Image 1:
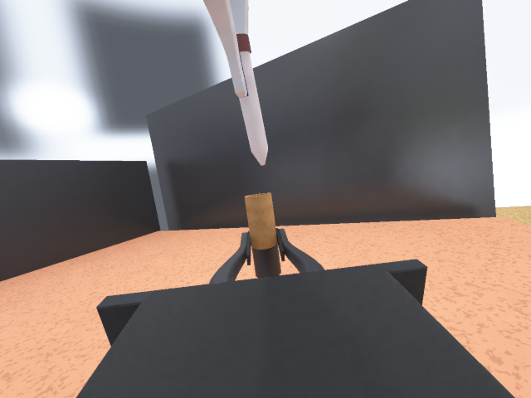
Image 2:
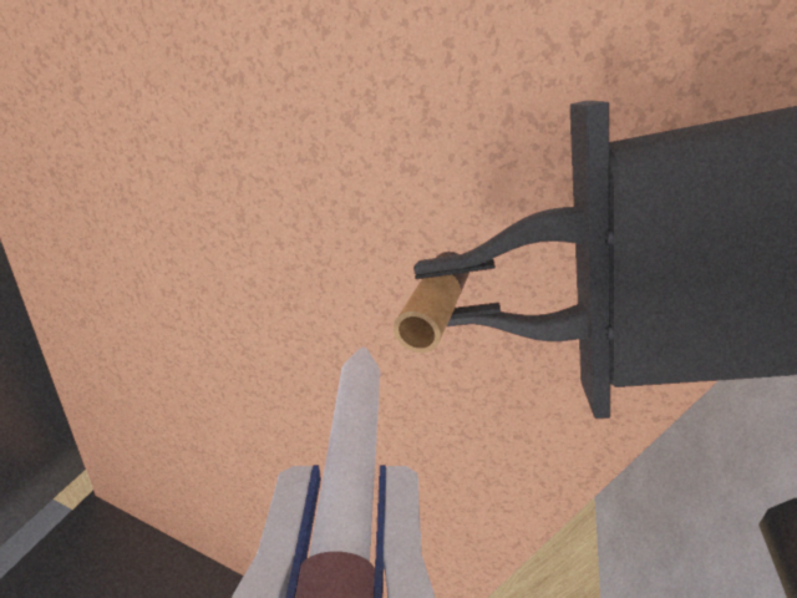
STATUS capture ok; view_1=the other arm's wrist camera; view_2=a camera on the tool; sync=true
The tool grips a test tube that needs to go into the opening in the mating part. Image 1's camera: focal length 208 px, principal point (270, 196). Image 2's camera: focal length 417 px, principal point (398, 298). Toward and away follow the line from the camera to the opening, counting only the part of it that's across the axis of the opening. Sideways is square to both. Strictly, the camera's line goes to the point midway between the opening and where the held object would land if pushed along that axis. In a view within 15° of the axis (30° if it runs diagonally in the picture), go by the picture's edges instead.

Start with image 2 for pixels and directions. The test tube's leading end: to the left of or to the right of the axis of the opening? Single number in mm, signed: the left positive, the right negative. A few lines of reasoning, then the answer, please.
Tip at (363, 350), opening at (416, 332)
Gap along the axis ≈ 18.2 mm
Pushed straight in, it lands at (385, 318)
Its miss has a component of 34.2 px to the left
Scale that way ≈ 3.02 px/mm
Offset = 34.2 / 3.02 = 11.3 mm
Final answer: +11.3
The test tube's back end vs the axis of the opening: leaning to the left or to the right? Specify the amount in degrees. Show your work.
Tip at (363, 350)
50 mm back along its center line: (345, 511)
If it were straight, that would be at (264, 496)
The difference has a component of 76.6 px to the right
At about 5.06 px/mm, that's 76.6 / 5.06 = 15.1 mm
Its back end leans asin(15.1 / 50) = 18° that way, so its tip points to the left
Final answer: Right, 18 degrees
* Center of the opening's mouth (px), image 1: (257, 194)
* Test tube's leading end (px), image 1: (262, 164)
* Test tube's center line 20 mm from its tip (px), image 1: (256, 133)
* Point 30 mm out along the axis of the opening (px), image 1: (251, 144)
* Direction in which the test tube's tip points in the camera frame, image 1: [0.19, 0.90, 0.40]
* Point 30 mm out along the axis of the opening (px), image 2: (383, 393)
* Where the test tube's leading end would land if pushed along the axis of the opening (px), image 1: (266, 192)
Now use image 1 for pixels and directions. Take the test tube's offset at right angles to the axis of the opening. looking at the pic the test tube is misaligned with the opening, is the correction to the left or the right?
to the left
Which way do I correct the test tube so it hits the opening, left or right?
left
